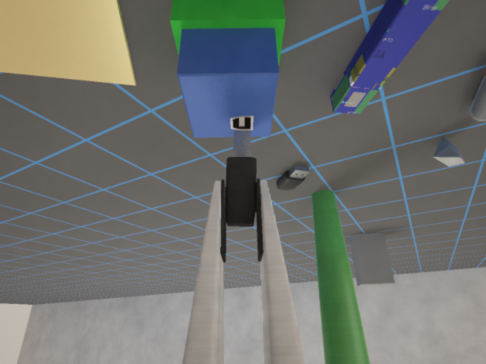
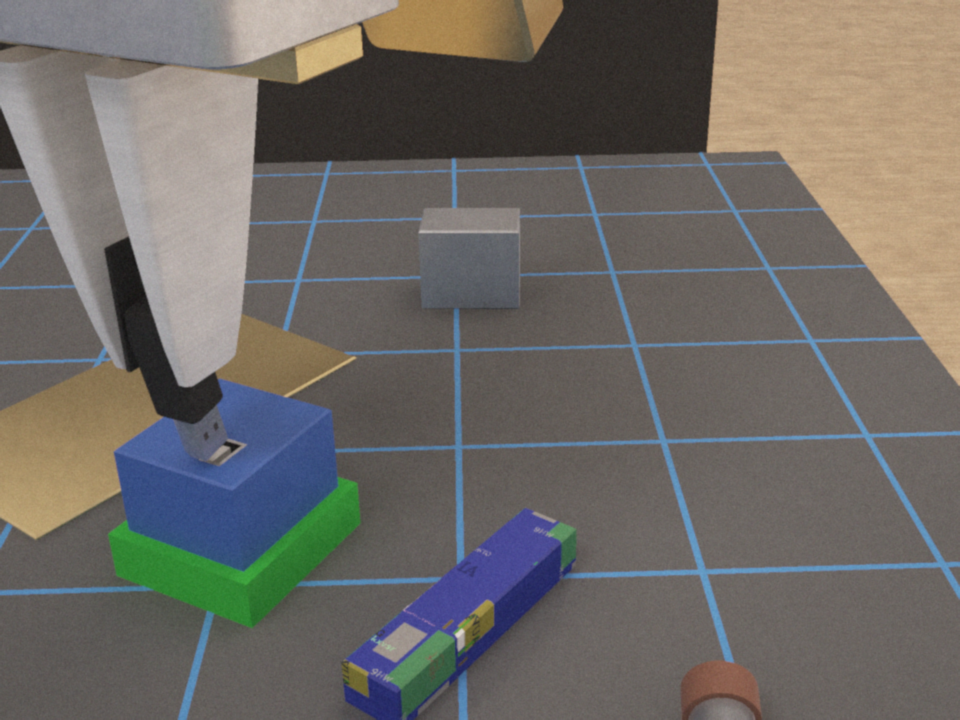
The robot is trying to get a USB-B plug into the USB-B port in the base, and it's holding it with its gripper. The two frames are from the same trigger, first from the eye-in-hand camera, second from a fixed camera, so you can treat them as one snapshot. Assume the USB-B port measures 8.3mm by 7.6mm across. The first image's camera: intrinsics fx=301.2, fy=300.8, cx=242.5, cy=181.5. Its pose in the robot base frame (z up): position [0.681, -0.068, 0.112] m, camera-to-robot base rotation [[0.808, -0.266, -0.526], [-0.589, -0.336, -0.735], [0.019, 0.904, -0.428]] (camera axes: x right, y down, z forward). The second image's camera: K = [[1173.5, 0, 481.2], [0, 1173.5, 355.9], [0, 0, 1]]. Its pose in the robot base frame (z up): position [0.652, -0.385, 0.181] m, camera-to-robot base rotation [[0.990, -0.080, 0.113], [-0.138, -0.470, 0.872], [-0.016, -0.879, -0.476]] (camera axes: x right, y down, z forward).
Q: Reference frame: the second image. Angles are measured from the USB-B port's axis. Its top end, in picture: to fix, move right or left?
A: right
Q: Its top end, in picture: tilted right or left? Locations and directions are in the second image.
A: left
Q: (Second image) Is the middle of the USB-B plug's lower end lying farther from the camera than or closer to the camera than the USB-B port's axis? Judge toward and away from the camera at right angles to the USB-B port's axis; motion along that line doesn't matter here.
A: Closer
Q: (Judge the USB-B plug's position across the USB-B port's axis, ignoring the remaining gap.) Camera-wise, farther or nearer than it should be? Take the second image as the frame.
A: Nearer
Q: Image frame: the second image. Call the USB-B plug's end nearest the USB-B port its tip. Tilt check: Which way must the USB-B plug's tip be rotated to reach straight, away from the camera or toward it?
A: The tip must be rotated 6° toward the camera.
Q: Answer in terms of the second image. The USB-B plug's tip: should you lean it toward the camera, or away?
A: toward
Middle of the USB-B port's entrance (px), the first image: [241, 123]
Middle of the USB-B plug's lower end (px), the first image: [242, 134]
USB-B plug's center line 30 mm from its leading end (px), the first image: [240, 203]
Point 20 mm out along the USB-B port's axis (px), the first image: [242, 165]
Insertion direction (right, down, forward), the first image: [-0.02, -0.90, 0.43]
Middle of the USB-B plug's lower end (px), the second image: [205, 447]
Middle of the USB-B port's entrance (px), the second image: [217, 450]
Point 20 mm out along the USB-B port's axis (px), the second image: [206, 374]
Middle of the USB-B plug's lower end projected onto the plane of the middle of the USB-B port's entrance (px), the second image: [206, 458]
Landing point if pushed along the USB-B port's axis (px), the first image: [242, 128]
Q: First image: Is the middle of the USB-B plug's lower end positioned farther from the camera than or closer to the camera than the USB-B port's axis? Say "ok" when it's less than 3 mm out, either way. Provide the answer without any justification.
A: Farther
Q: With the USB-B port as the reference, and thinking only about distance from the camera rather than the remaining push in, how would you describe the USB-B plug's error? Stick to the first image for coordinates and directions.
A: Further from the camera than the target
